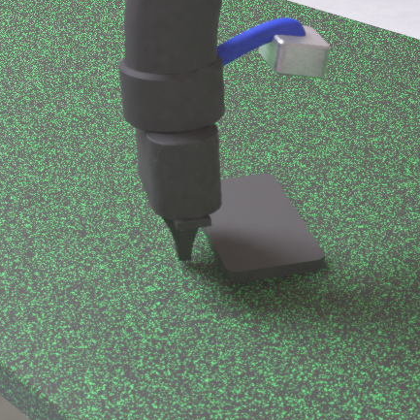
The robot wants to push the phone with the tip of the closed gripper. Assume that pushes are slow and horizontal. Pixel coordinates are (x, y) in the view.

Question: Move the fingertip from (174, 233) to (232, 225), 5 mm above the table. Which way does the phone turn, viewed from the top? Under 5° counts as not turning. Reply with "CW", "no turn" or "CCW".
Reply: no turn
